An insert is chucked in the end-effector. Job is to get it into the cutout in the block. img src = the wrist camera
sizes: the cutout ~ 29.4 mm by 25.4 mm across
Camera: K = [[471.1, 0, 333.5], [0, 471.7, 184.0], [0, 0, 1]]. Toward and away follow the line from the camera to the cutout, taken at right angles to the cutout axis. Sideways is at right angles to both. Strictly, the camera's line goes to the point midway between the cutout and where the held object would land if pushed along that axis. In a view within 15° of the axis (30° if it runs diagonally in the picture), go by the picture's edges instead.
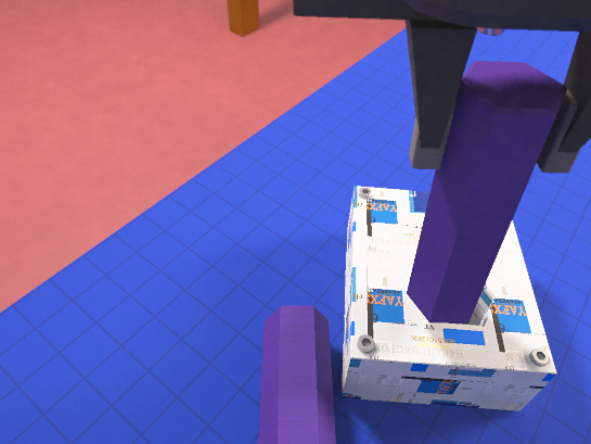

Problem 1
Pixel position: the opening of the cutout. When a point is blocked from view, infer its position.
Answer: (459, 295)

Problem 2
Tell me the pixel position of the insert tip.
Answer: (442, 296)

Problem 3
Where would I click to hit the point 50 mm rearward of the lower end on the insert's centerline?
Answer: (472, 205)

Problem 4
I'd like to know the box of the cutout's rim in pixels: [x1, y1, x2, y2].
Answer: [425, 268, 492, 324]

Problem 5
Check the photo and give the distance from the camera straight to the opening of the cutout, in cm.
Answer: 20.7 cm

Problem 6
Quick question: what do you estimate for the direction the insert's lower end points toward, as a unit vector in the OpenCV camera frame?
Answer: [-0.03, 0.73, 0.68]

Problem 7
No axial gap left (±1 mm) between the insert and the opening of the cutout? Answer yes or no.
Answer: no

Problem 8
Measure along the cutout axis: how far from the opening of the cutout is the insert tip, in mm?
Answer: 10 mm

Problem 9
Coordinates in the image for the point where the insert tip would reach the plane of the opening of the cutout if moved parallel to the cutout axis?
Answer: (436, 309)

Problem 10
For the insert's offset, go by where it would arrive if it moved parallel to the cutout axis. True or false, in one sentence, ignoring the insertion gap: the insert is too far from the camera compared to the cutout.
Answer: False, it is not too far from the camera.

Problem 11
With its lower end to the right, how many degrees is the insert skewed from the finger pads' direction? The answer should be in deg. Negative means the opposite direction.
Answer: 0

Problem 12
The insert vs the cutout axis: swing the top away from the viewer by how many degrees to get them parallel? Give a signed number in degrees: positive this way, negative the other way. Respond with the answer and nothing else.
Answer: -1

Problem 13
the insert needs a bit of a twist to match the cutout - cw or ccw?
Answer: cw

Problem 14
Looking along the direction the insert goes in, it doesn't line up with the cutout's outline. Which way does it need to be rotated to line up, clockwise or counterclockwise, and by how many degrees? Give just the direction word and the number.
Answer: clockwise 2

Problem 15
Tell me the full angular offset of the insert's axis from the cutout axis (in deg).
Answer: 4 degrees
